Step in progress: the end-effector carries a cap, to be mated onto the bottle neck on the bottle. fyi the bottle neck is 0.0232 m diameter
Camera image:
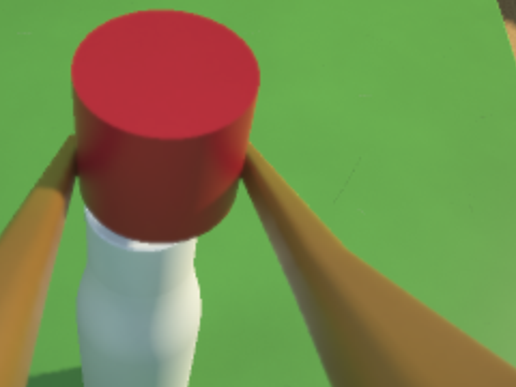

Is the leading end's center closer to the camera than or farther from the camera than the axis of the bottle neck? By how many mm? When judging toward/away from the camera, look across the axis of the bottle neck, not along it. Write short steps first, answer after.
Leading end at (158, 178), bottle neck at (142, 203)
Gap along the axis ≈ 14.7 mm
Pushed straight on, it lands at (155, 228)
Its miss has a component of 24.2 px closer to the camera
Scale that way ≈ 3.94 px/mm
Offset = 24.2 / 3.94 = 6.1 mm
So: closer, 6.1 mm
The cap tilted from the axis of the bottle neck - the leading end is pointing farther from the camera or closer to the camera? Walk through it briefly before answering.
If it were straight, the cap would be seen about 42° from end-on
It's seen about 38° from end-on
Its back end leans 42 - 38 = 4° closer to the camera, so its leading end points farther from the camera
So: farther
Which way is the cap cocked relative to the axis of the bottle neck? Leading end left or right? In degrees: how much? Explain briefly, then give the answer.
Leading end at (158, 178)
20 mm back along its center line: (163, 99)
If it were straight, that would be at (163, 93)
The difference has a component of 0.4 px right
At about 6.37 px/mm, that's 0.4 / 6.37 = 0.1 mm
Its back end leans asin(0.1 / 20) = 0° that way
So: 0 degrees
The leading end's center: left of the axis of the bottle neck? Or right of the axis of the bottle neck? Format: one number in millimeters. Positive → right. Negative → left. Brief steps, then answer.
Leading end at (158, 178), bottle neck at (142, 203)
Gap along the axis ≈ 14.7 mm
Pushed straight on, it lands at (155, 228)
Its miss has a component of 13.6 px right
Scale that way ≈ 5.1 px/mm
Offset = 13.6 / 5.1 = 2.7 mm
So: 2.7
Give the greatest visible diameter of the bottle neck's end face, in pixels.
111 px
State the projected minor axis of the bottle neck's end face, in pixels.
85 px
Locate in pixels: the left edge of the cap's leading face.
(79, 173)
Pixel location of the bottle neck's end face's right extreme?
(198, 206)
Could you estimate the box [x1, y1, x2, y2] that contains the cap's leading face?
[78, 120, 237, 245]
